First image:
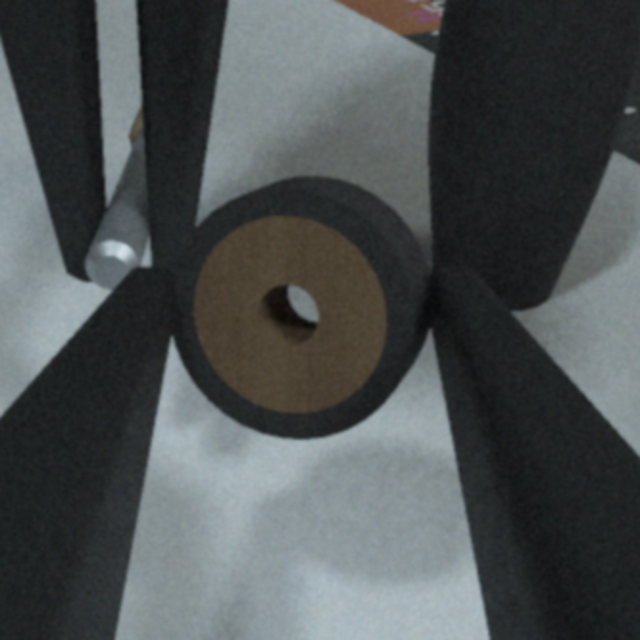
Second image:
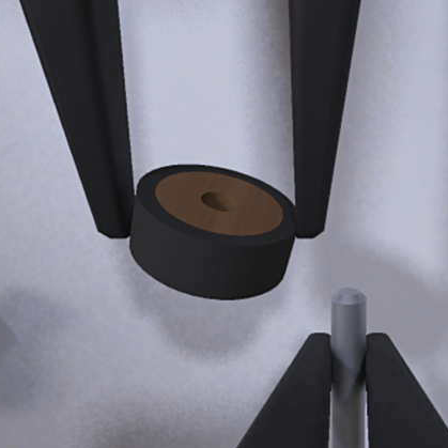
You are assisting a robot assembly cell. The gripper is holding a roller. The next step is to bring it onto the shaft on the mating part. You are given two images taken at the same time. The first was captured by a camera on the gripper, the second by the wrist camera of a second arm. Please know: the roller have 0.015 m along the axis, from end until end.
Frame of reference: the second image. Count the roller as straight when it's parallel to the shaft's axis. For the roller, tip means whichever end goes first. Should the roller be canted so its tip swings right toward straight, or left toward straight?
Right
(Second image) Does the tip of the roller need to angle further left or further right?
Further right
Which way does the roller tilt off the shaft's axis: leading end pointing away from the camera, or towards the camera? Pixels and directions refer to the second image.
away
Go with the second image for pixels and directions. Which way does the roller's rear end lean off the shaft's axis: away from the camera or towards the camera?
towards
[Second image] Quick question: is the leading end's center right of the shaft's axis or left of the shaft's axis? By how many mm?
left, 33 mm
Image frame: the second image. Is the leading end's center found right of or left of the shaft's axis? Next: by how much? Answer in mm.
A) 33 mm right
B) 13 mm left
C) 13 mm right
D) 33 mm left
D
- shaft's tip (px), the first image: (110,270)
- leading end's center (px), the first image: (316,293)
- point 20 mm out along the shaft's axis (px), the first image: (90,328)
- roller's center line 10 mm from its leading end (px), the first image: (297,308)
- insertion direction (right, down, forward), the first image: [0.00, -0.36, 0.93]
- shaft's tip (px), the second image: (348,291)
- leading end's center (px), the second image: (209,255)
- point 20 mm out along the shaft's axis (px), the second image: (348,210)
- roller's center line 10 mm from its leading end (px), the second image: (217,219)
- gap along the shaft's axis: 9 mm
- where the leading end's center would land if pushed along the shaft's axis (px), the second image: (212,291)
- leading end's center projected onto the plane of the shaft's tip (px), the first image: (315,268)
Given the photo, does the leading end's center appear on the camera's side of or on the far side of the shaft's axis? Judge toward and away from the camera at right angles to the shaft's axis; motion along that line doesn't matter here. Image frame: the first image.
camera's side
